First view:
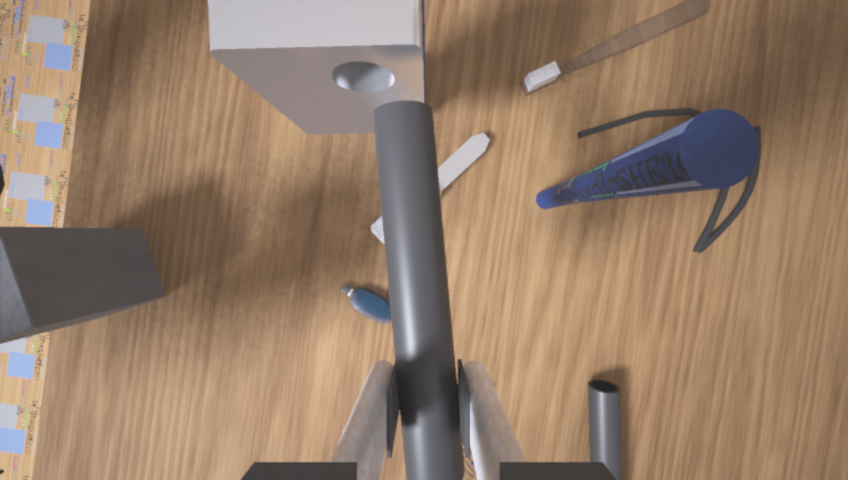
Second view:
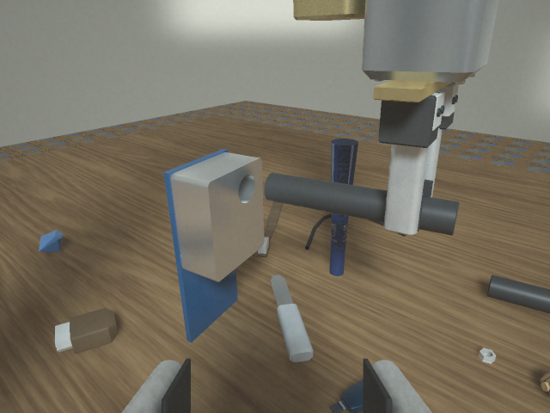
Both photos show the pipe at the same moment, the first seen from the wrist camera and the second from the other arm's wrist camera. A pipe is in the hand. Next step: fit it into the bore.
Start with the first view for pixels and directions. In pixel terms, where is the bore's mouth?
(363, 78)

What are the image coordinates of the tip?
(402, 113)

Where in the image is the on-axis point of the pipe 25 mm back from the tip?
(409, 186)

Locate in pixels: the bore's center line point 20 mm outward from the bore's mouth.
(365, 137)

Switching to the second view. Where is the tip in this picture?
(271, 186)

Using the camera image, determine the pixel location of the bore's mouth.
(247, 188)

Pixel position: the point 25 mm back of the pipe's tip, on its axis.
(302, 192)

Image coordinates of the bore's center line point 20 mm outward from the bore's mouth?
(270, 194)

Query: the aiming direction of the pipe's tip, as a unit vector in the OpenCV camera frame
[-0.89, -0.18, 0.42]

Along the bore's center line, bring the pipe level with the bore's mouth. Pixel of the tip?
(257, 183)

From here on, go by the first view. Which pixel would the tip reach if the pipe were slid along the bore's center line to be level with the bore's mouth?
(401, 78)

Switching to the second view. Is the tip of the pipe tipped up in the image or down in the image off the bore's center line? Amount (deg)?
2° down

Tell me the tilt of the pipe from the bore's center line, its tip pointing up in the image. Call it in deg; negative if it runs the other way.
-2

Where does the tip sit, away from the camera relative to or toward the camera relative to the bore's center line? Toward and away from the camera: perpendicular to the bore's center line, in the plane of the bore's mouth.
Away

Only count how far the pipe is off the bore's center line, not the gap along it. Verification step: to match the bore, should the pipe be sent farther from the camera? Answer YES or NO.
NO

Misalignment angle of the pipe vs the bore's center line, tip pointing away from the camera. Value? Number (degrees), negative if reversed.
-3

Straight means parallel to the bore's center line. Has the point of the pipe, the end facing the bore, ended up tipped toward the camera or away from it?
Toward the camera
